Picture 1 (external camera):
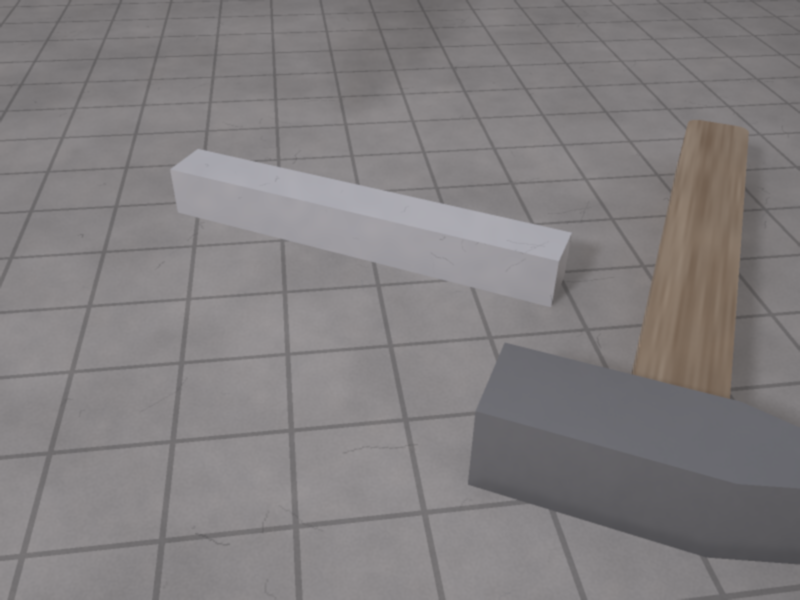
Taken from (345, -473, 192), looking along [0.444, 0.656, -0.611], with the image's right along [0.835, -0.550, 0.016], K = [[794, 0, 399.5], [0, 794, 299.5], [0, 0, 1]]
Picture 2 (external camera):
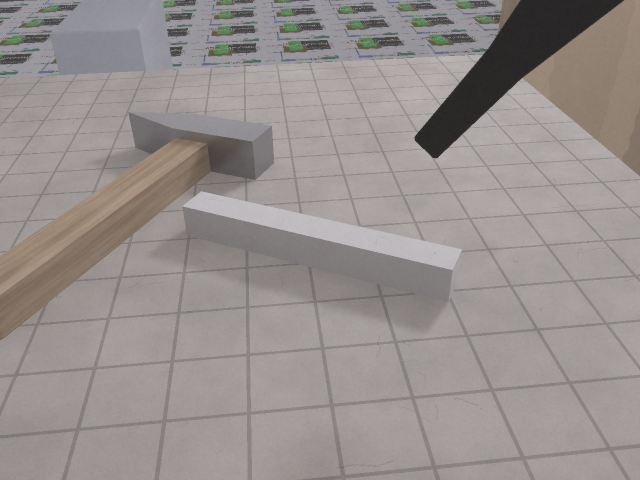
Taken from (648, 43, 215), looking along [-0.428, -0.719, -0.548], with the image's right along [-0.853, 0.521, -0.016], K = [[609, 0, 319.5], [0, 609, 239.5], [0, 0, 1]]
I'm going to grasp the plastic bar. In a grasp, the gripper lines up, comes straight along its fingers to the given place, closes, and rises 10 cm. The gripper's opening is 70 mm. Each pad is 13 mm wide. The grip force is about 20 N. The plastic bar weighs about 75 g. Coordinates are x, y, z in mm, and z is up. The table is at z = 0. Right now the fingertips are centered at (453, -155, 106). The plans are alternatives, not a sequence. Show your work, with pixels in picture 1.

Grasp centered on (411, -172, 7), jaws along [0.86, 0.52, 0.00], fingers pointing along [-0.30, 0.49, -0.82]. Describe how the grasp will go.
Open fingertips: (75, 270) and (186, 191)
Their height above the table: 7 mm
Way in: a finger hits the plastic bar at (214, 170).
Answer: A finger hits the plastic bar on the way in.

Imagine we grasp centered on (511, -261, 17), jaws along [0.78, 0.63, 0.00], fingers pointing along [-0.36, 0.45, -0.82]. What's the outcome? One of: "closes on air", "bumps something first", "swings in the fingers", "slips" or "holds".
Open fingertips: (422, 286) and (467, 195)
Their height above the table: 17 mm
Way in: clear.
The fingers overlap it by 11 mm from their tips.
Width at the pads: 22 mm
Once gripped, the pads press on it head-on.
Weight: about 75 g
Center of mass: (360, 221)
The pads can hold that.
Answer: holds

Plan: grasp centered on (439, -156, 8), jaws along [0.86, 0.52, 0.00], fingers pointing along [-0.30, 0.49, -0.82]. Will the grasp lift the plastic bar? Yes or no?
Open fingertips: (131, 229) and (227, 160)
Their height above the table: 8 mm
Way in: clear.
The fingers overlap it by 22 mm from their tips.
Width at the pads: 22 mm
Once gripped, the pads press on it head-on.
Weight: about 75 g
Center of mass: (360, 221)
The pads can hold that.
Answer: Yes

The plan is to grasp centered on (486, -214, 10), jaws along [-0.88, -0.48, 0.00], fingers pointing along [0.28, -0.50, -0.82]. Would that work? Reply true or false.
Open fingertips: (289, 257) and (374, 182)
Their height above the table: 10 mm
Way in: clear.
The fingers overlap it by 19 mm from their tips.
Width at the pads: 22 mm
Once gripped, the pads press on it head-on.
Weight: about 75 g
Center of mass: (360, 221)
The pads can hold that.
Answer: true

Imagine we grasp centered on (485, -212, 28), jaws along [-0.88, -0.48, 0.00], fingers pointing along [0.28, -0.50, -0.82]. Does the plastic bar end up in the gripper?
Open fingertips: (281, 216) and (370, 145)
Their height above the table: 28 mm
Way in: clear.
Between the pads: nothing. They close 3 mm short of it.
Answer: No.

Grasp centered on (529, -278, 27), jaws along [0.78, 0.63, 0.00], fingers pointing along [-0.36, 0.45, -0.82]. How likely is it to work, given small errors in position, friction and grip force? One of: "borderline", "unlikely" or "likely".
Open fingertips: (492, 270) and (528, 179)
Their height above the table: 27 mm
Way in: clear.
Between the pads: nothing. They close 2 mm short of it.
Answer: unlikely
